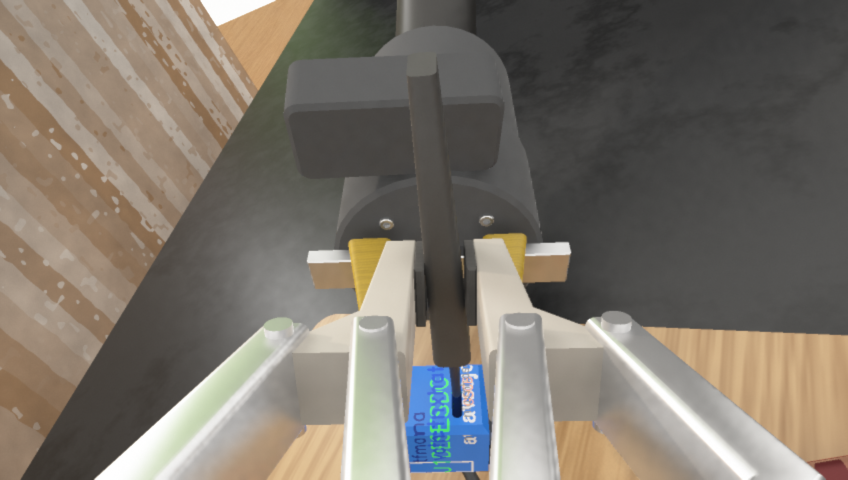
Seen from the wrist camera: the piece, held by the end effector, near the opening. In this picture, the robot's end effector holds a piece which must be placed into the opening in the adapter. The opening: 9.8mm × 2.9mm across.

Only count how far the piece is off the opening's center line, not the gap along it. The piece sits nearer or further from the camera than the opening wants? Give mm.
Further, 3 mm.
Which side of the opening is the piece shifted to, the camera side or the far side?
The far side, 3 mm.
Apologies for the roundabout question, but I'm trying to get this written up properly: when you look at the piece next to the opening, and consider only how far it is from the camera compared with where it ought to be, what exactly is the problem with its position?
It's too far from the camera
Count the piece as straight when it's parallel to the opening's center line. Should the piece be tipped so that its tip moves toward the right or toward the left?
Its tip should move toward the left.
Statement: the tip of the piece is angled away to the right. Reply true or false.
true
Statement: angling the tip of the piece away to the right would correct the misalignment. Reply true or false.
false
